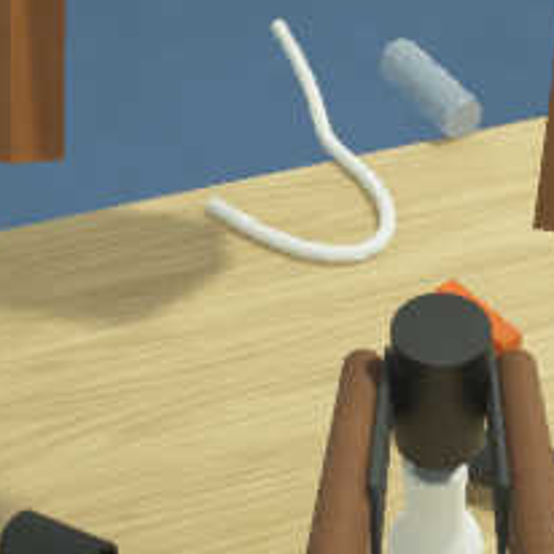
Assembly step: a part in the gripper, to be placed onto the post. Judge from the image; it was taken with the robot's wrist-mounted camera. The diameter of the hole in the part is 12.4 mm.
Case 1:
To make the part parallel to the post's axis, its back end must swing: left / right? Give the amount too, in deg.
Left, 1 deg
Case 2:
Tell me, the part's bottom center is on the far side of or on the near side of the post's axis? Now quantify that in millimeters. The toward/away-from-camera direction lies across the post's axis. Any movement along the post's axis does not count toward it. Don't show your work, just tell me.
Near side, 1 mm
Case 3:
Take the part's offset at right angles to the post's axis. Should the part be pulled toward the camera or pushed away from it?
pushed
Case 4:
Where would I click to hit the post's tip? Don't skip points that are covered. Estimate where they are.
(434, 460)
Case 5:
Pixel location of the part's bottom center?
(438, 435)
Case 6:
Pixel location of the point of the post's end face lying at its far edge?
(433, 434)
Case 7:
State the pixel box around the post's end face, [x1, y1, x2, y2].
[401, 434, 466, 486]
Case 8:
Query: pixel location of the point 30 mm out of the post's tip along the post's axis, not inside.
(433, 343)
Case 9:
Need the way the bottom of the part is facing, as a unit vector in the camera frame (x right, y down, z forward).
[-0.02, 0.65, 0.76]
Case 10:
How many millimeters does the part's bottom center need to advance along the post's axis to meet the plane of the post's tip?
9 mm
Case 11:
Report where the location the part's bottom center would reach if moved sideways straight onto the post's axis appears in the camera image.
(433, 429)
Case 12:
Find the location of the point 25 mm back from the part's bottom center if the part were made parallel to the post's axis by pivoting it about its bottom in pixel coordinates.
(438, 333)
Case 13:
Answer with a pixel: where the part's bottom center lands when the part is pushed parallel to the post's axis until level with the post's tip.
(438, 466)
